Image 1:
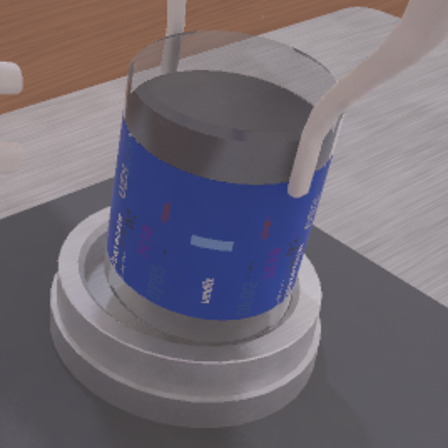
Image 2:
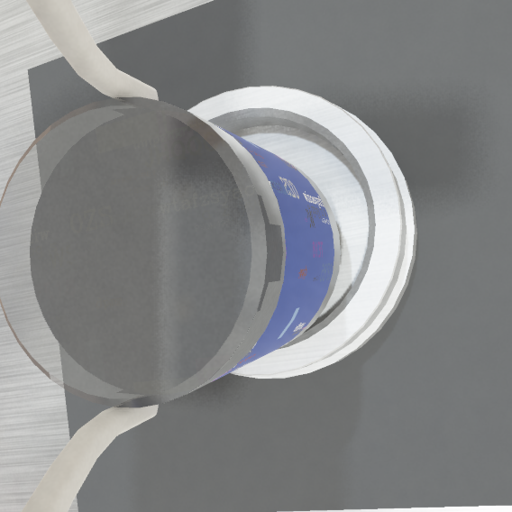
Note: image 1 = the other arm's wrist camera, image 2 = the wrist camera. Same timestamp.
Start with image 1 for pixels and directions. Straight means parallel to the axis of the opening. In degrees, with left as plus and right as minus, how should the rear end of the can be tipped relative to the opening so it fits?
+3°
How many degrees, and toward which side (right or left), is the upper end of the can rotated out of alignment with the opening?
3° to the right
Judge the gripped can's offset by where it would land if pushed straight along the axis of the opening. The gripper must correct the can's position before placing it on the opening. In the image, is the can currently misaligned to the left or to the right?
To the right
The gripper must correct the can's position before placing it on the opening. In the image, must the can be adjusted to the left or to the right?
To the left
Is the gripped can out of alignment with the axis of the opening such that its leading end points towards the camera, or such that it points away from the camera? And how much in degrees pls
Away, 4°
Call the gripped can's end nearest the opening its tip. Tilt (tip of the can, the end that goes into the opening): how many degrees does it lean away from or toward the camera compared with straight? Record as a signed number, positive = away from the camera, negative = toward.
4°
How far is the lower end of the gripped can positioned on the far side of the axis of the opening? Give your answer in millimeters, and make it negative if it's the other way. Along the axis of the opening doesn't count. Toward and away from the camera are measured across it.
-6.7
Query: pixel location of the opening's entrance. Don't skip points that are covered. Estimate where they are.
(187, 269)
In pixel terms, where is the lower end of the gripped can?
(195, 277)
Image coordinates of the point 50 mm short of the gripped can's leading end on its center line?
(221, 148)
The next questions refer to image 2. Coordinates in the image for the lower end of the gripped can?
(237, 252)
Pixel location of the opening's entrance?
(247, 228)
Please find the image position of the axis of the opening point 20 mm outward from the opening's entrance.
(223, 220)
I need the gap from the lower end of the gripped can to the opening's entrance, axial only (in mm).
2.4 mm
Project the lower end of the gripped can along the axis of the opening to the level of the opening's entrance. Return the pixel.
(240, 253)
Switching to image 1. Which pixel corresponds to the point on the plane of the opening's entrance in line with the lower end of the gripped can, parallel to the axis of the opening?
(194, 283)
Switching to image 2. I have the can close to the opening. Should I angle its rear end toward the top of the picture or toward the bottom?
Top
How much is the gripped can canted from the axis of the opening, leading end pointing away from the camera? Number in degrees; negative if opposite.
1
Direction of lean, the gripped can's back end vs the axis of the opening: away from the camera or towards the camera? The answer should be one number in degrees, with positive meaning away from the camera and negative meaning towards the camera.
-1
